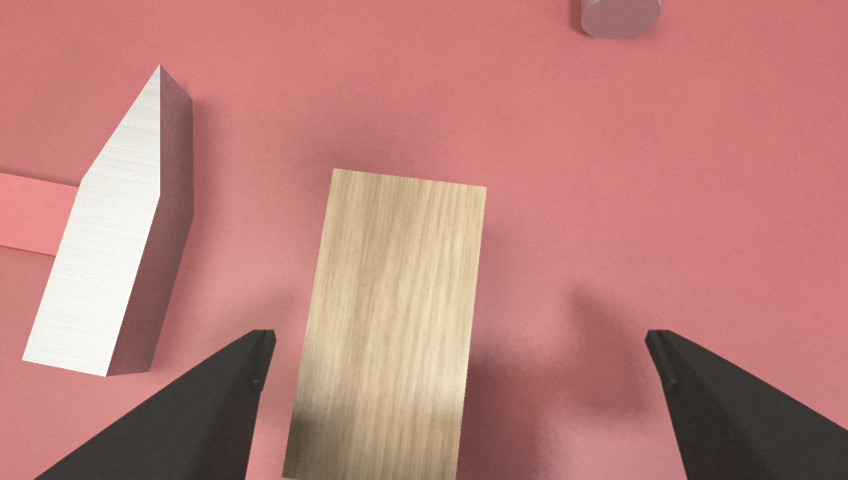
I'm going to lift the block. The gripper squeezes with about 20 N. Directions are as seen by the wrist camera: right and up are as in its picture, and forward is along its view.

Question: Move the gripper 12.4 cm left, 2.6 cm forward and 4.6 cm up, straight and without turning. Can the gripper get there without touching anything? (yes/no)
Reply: no

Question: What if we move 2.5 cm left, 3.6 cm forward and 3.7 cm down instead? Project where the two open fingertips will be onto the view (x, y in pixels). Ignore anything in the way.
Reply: (229, 430) and (517, 430)

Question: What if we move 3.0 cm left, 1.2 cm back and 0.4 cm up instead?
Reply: (122, 324) and (532, 324)

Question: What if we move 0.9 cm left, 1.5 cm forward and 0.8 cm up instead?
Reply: (259, 296) and (591, 296)

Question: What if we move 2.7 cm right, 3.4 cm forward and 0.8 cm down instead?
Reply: (395, 339) and (687, 339)

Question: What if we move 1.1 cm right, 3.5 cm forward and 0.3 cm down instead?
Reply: (341, 324) and (632, 324)

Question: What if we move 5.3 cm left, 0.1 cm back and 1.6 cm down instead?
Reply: (56, 399) and (430, 399)

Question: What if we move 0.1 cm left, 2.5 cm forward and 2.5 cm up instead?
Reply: (298, 233) and (606, 234)
